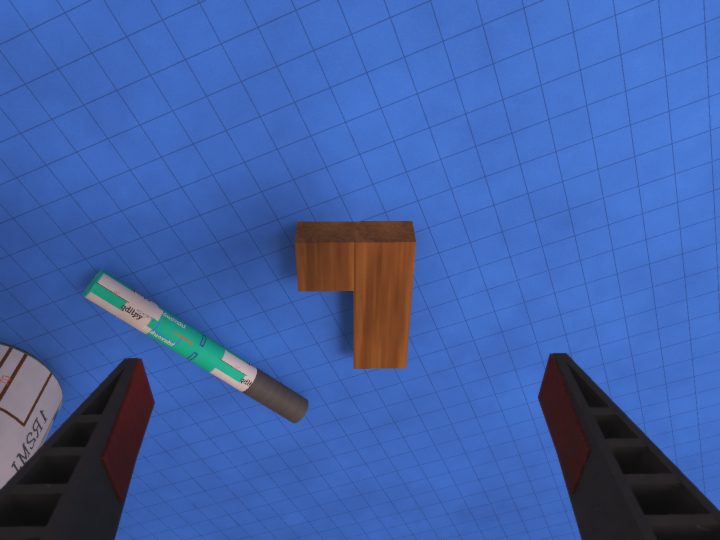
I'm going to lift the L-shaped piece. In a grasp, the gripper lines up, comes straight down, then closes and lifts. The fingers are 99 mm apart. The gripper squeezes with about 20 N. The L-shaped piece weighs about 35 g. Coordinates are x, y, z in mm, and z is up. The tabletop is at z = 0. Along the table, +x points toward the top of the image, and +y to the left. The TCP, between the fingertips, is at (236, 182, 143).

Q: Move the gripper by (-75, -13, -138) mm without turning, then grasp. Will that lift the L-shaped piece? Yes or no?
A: Yes

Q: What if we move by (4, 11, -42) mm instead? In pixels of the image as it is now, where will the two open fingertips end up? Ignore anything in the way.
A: (145, 266) and (472, 263)

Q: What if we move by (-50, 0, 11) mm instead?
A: (176, 530) and (521, 523)
